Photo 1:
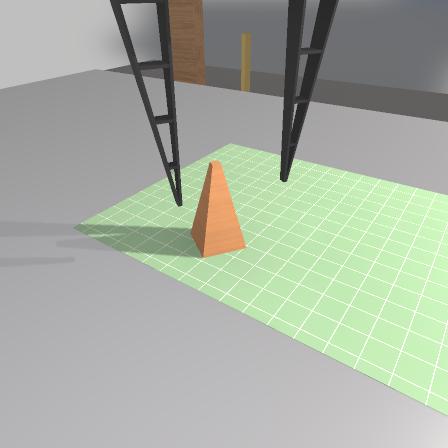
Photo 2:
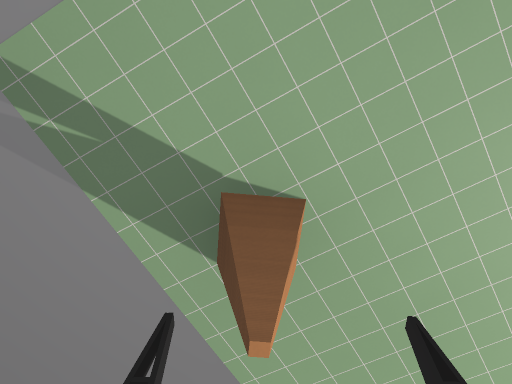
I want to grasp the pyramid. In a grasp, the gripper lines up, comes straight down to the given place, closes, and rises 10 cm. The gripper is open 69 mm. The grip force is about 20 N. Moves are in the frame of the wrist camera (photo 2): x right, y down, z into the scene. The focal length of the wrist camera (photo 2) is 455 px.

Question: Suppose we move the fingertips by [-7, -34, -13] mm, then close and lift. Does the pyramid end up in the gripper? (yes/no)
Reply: no

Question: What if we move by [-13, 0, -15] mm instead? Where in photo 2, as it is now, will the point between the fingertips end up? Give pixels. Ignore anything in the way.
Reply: [246, 336]

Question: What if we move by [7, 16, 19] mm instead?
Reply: [305, 350]

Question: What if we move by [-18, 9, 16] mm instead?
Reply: [230, 334]
